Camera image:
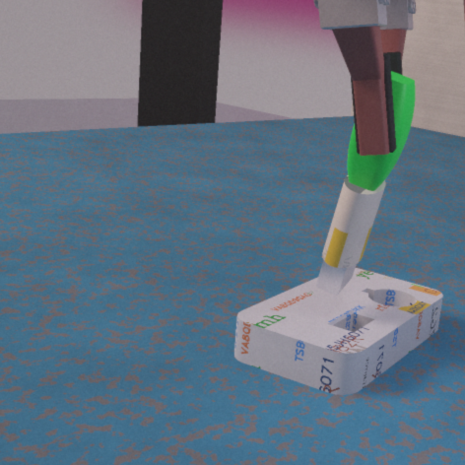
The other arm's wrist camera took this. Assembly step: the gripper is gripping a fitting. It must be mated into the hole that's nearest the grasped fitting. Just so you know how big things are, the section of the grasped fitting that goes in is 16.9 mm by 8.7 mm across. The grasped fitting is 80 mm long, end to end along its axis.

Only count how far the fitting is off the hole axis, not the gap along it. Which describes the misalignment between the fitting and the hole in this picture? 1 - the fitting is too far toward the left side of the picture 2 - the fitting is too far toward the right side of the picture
1
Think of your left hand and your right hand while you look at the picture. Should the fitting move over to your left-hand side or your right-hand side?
It should move over to the right-hand side.
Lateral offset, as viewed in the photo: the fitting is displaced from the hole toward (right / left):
Left
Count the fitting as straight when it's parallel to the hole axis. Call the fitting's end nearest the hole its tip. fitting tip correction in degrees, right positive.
10
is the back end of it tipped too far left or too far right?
right
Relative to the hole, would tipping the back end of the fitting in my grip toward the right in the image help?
No
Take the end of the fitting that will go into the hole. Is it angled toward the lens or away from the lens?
Away from the lens
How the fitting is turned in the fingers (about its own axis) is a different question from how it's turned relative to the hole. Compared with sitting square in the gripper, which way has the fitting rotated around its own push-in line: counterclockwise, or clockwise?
It has rotated clockwise, by 5 degrees.
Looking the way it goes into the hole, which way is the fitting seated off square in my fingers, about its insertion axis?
Clockwise
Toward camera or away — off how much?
5.6 mm away from the camera.
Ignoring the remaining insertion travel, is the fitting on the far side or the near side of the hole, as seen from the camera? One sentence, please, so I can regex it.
It is on the far side.
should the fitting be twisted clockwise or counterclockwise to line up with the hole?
clockwise
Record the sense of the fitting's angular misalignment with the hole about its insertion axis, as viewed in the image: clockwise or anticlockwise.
anticlockwise
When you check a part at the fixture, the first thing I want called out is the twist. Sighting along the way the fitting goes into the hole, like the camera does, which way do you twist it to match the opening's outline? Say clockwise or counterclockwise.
clockwise
